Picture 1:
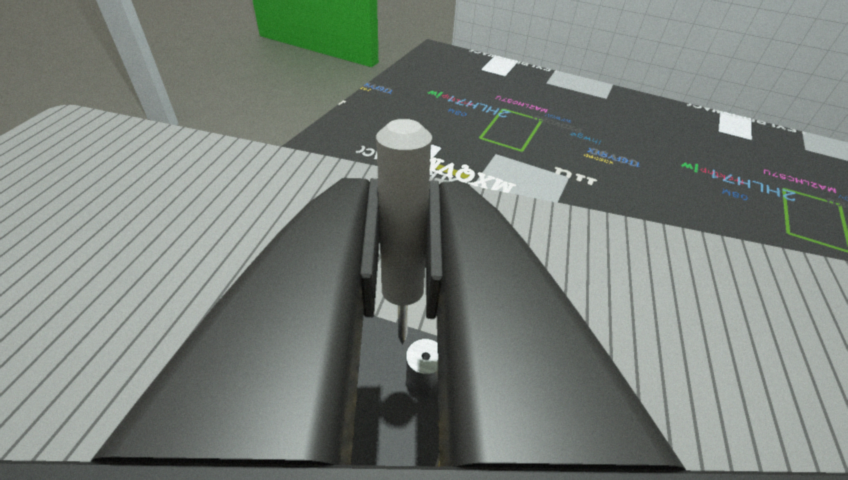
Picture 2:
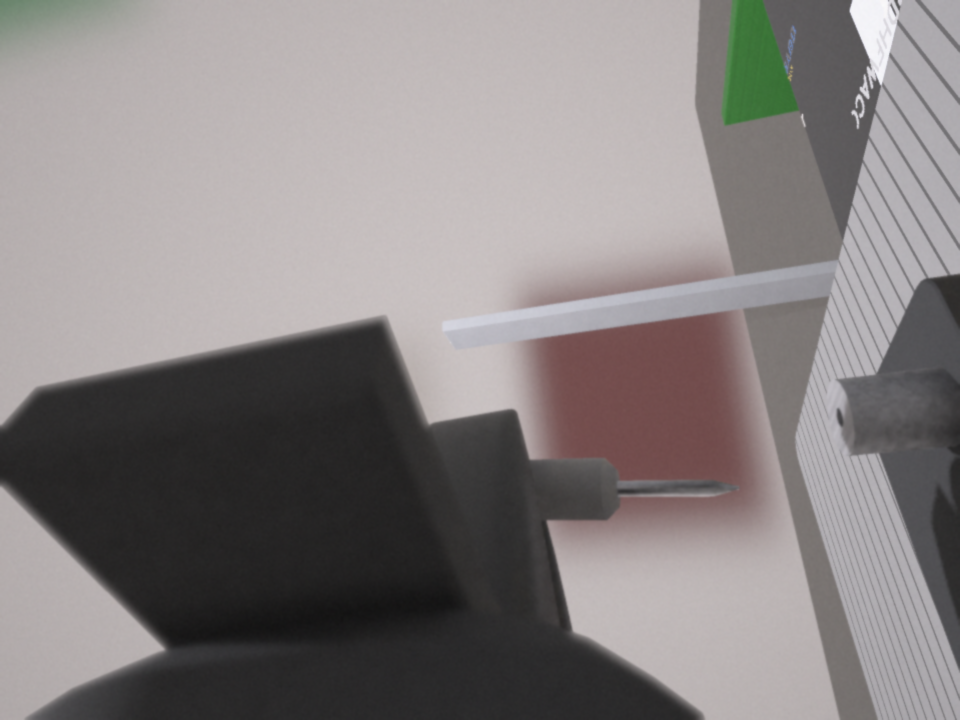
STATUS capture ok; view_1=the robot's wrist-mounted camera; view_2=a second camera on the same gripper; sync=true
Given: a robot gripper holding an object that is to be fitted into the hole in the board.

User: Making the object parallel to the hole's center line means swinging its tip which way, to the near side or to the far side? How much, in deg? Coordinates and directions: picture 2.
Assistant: Far side, 4.9°
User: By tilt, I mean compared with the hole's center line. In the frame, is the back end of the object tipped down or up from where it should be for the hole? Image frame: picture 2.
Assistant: up
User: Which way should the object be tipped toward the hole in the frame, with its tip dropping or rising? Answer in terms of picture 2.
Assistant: rising
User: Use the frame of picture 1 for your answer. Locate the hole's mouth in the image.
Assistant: (425, 356)
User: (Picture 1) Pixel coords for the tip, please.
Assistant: (402, 344)
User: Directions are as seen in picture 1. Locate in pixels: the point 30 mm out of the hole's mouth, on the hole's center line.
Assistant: (431, 293)
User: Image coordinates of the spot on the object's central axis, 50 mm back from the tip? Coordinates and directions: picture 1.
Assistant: (403, 182)
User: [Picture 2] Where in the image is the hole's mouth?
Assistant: (839, 417)
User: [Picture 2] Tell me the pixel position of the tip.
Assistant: (739, 487)
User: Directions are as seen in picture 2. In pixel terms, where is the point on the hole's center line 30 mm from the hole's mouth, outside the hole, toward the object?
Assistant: (633, 439)
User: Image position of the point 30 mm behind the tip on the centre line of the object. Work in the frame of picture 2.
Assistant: (547, 489)
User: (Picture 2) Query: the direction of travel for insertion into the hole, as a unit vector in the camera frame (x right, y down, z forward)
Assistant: [0.97, -0.13, -0.22]
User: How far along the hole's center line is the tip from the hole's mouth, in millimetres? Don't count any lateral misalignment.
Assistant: 15.3 mm
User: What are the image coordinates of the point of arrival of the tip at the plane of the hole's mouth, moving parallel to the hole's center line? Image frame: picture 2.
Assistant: (849, 478)
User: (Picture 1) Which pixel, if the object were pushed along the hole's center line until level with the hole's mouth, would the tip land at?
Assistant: (401, 372)
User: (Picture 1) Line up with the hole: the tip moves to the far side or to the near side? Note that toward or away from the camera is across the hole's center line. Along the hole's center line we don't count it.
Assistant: Far side
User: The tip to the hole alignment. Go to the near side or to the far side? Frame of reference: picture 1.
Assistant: Far side
